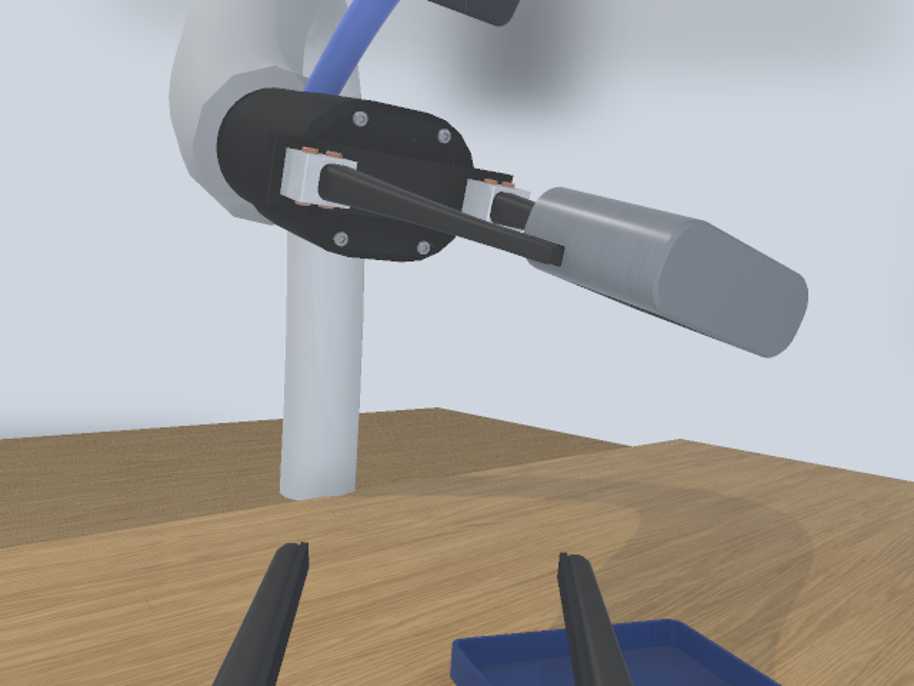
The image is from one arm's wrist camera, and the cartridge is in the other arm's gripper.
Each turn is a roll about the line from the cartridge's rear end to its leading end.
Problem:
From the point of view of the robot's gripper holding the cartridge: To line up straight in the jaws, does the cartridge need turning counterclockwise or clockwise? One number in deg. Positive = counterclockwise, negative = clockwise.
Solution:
-13
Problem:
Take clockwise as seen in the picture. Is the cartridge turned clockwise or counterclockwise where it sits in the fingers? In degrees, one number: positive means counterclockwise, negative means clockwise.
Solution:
-13
